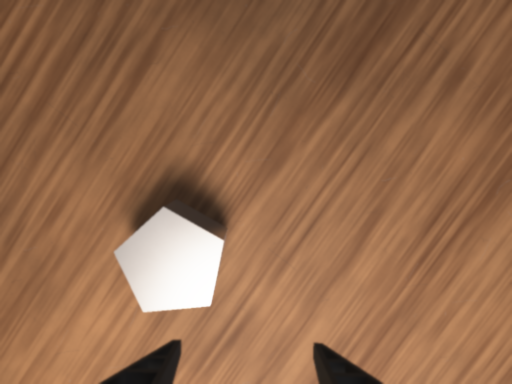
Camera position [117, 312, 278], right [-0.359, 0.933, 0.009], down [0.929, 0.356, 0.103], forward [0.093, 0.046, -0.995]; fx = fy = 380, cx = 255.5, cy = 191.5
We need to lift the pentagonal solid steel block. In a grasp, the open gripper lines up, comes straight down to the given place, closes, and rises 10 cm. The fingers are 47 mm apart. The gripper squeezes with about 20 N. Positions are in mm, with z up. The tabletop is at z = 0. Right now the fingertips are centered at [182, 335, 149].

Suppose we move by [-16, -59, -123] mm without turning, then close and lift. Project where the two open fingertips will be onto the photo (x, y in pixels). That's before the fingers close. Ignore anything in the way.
[141, 201] and [211, 203]

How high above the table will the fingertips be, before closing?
26 mm

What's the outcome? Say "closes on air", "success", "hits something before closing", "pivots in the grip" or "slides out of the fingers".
slides out of the fingers

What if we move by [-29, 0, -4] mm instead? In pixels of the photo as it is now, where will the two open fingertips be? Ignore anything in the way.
[210, 269] and [341, 272]

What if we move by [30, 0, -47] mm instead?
[178, 352] and [274, 354]

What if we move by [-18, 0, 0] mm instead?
[198, 302] and [331, 305]

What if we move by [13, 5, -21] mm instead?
[191, 353] and [305, 356]

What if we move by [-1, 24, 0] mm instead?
[245, 366] and [376, 368]

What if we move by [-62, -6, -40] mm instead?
[232, 172] and [337, 174]
